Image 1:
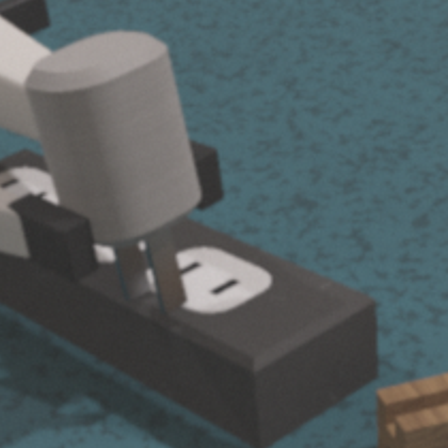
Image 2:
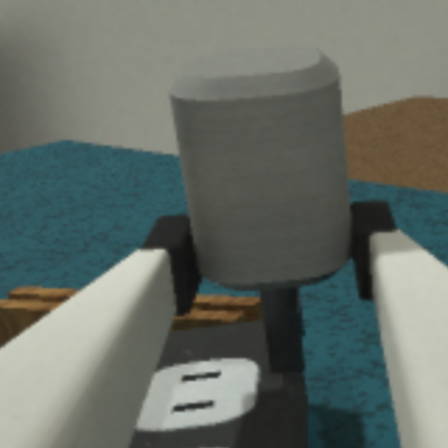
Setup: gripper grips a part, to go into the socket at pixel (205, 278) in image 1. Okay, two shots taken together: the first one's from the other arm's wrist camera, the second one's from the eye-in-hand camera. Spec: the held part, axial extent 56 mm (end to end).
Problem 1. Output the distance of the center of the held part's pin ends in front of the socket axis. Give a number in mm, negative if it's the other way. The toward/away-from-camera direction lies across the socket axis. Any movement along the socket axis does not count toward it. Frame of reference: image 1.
13.8
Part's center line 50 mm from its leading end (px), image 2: (257, 95)
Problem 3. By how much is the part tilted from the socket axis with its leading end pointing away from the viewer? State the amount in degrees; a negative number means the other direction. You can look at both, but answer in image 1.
-5
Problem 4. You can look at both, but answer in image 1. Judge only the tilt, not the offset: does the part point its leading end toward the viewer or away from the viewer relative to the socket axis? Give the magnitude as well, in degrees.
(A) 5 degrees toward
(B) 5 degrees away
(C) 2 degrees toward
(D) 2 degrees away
A
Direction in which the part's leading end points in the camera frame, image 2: [0.06, 0.89, 0.44]
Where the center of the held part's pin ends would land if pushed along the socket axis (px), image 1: (158, 315)
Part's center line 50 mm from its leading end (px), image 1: (98, 79)
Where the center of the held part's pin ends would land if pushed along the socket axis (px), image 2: (291, 369)
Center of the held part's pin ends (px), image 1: (156, 302)
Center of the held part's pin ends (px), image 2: (288, 353)
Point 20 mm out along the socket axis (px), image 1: (196, 198)
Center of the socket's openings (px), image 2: (197, 390)
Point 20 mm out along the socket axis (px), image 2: (178, 290)
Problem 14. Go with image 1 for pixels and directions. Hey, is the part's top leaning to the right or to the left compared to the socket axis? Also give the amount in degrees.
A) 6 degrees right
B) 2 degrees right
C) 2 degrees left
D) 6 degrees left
D
